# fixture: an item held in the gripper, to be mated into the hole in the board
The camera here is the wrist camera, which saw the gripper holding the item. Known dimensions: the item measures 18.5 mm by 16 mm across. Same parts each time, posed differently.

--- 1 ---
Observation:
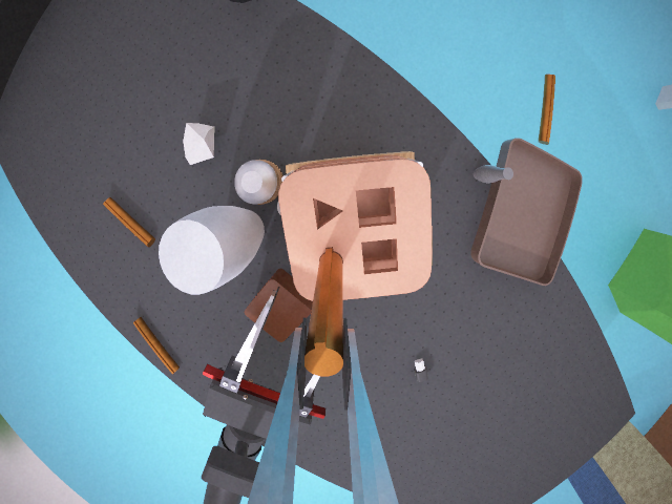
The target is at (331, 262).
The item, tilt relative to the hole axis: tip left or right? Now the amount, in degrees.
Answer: 0 degrees
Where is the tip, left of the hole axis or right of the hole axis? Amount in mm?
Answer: 0.0 mm
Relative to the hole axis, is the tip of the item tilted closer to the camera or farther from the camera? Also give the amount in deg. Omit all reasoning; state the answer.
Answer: 0 degrees
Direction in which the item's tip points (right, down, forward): [0.02, -0.37, 0.93]

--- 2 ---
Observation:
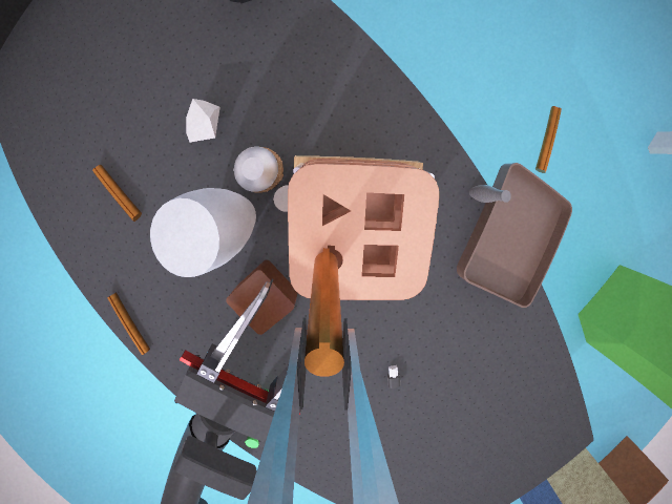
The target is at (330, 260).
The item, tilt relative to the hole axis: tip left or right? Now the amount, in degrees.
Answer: 0 degrees
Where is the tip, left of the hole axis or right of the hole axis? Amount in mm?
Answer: Left, 3.4 mm
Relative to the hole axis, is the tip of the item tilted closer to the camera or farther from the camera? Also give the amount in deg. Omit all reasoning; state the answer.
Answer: 0 degrees
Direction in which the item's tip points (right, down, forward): [-0.02, -0.37, 0.93]

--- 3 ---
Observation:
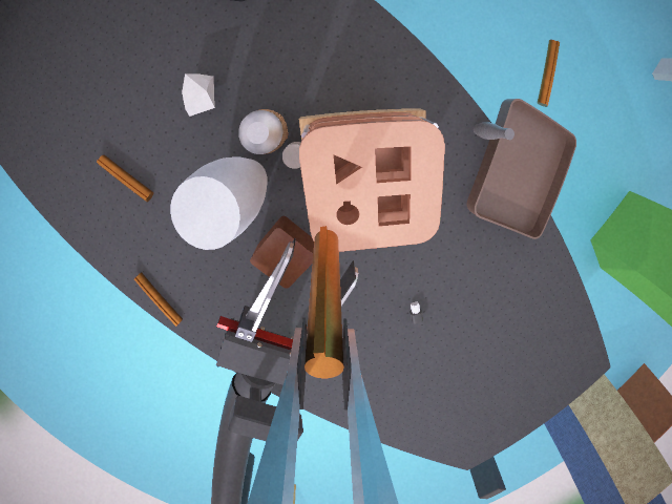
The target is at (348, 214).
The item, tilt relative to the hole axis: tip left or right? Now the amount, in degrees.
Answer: Right, 2 degrees
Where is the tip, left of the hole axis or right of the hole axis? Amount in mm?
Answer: Left, 16.6 mm
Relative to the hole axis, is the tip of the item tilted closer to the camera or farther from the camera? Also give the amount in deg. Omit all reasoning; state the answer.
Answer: 0 degrees
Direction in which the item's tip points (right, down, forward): [-0.02, -0.55, 0.83]

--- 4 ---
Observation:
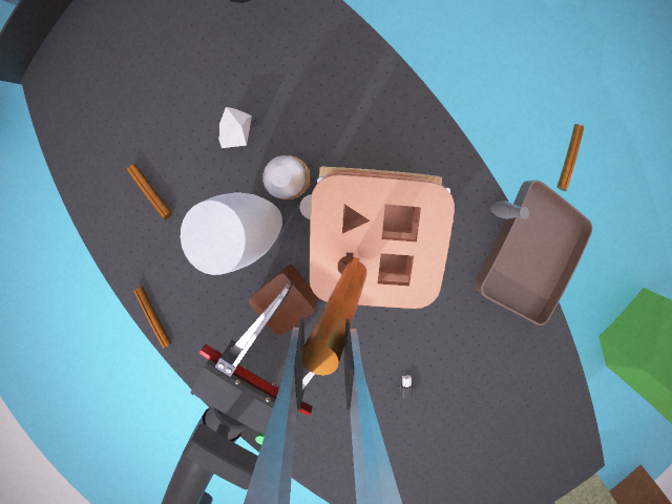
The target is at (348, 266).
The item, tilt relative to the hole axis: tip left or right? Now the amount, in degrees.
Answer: Right, 7 degrees
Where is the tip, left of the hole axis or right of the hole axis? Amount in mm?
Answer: Right, 5.2 mm
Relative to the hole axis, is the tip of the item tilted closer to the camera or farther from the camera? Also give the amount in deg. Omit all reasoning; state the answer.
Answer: Farther, 2 degrees
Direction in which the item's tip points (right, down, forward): [0.21, -0.29, 0.93]

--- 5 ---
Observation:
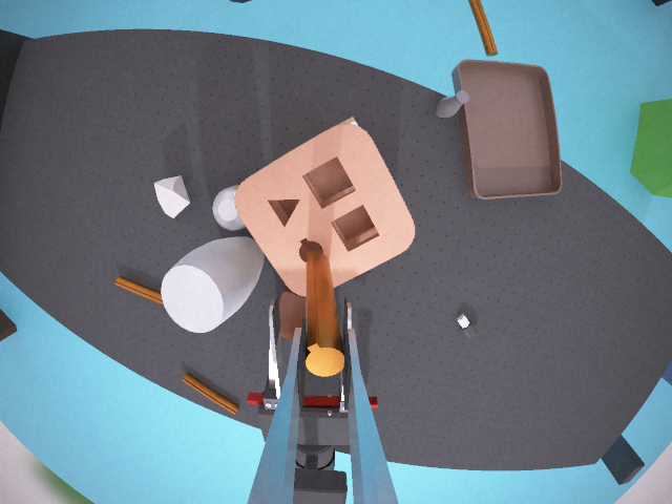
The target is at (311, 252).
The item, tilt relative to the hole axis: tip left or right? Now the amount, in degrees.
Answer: Left, 4 degrees
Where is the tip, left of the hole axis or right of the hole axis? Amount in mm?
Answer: Right, 5.4 mm
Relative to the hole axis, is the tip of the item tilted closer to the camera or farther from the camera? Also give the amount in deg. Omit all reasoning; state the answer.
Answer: Farther, 1 degree
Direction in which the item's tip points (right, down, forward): [-0.08, -0.36, 0.93]

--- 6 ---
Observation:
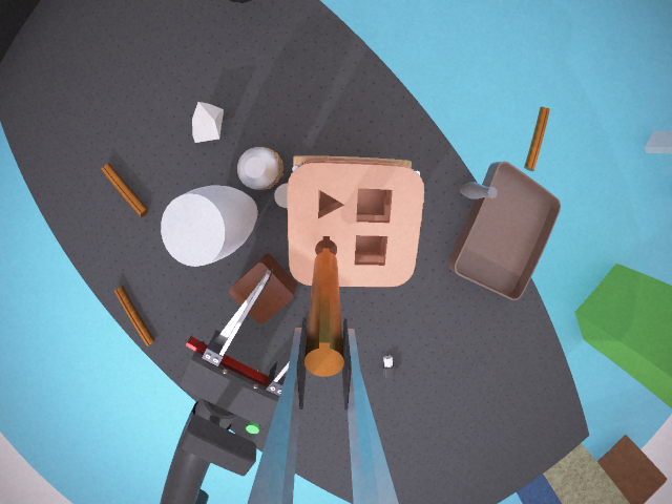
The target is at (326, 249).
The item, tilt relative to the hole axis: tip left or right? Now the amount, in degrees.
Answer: 0 degrees
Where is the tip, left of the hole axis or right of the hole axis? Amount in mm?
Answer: 0.0 mm
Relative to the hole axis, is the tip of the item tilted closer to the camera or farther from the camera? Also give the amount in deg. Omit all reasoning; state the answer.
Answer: 0 degrees
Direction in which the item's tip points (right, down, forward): [-0.02, -0.37, 0.93]

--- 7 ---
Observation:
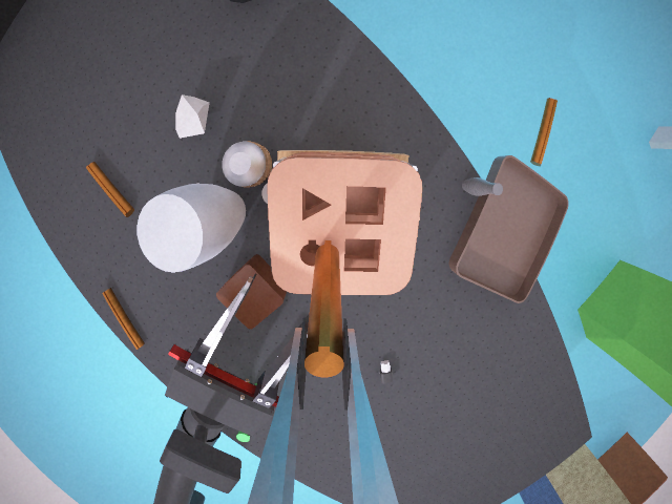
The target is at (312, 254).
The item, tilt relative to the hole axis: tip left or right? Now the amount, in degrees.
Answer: 0 degrees
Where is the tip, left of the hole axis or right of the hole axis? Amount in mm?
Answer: Right, 10.5 mm
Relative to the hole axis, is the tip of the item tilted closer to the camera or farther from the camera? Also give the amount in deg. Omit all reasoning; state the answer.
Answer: Closer, 3 degrees
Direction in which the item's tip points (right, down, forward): [-0.01, -0.44, 0.90]

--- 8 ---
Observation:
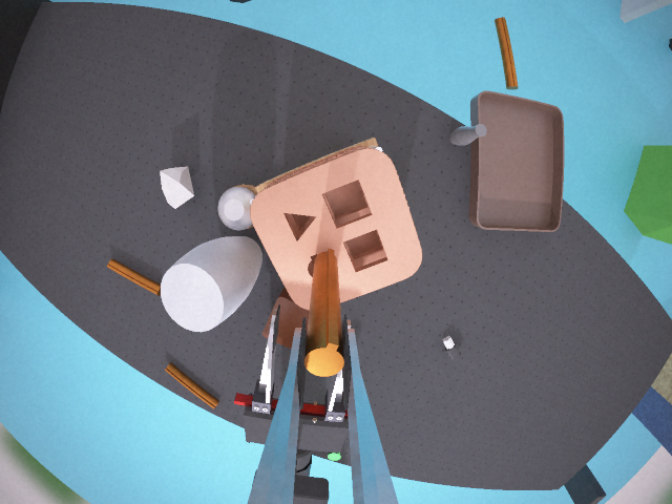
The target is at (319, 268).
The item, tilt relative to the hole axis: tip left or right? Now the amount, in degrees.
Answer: 0 degrees
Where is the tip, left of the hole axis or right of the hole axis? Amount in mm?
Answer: Right, 4.1 mm
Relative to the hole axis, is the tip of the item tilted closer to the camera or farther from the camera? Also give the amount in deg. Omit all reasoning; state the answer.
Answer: 0 degrees
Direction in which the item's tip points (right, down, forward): [-0.02, -0.37, 0.93]
